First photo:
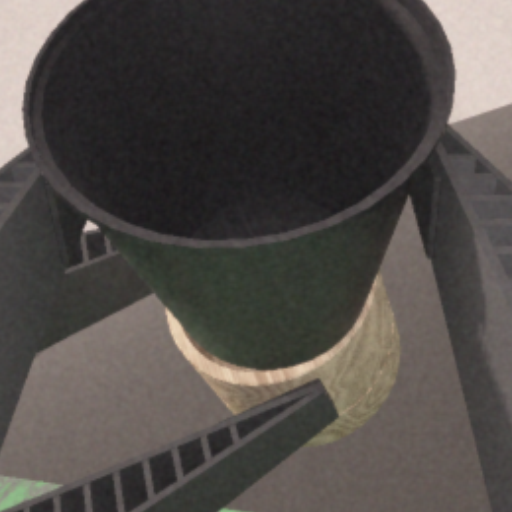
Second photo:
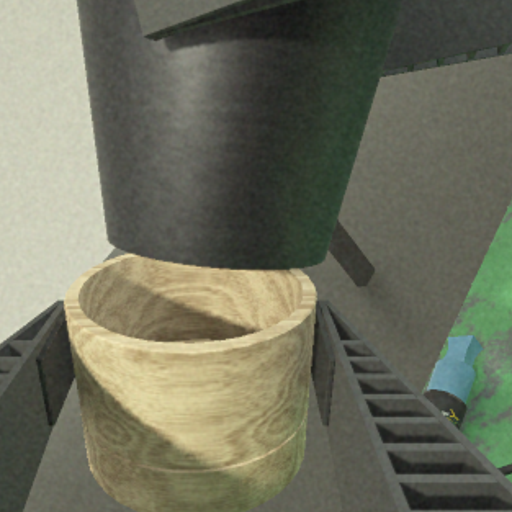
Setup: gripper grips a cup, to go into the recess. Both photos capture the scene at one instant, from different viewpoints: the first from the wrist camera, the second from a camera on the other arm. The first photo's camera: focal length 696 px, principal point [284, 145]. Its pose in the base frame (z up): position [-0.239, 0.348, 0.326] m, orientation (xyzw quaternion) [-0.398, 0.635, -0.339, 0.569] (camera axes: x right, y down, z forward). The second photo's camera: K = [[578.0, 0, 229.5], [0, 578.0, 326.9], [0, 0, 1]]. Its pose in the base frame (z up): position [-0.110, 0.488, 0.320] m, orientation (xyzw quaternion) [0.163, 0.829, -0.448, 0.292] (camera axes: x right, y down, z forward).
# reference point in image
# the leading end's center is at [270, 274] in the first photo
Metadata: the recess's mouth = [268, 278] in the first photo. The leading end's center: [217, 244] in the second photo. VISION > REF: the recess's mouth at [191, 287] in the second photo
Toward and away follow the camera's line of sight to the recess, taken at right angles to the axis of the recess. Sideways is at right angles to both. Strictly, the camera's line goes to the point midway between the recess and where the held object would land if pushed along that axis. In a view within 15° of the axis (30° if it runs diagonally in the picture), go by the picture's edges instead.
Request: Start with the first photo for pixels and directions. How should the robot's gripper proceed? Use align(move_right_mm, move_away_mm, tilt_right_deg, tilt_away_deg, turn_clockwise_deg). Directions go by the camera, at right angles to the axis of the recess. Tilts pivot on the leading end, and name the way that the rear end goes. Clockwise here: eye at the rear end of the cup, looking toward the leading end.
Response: align(-1.0, 6.1, -9, 6, 0)

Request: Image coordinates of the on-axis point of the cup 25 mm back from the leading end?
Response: [261, 216]

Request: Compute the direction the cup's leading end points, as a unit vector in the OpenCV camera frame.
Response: [0.06, 0.64, 0.76]

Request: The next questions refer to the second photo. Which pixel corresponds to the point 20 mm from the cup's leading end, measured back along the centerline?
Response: [225, 151]

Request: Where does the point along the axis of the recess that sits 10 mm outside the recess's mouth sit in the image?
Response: [190, 246]

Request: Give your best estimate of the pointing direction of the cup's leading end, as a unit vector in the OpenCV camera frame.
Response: [-0.09, 0.95, 0.31]

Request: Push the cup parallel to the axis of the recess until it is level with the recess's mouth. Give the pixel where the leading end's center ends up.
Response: [217, 284]

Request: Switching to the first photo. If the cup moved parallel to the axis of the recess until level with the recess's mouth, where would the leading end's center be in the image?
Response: [280, 294]

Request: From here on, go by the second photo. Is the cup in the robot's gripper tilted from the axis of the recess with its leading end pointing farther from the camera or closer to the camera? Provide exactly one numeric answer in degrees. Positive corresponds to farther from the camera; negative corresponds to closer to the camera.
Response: -9.9

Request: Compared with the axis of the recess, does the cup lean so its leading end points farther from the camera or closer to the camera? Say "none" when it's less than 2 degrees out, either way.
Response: closer
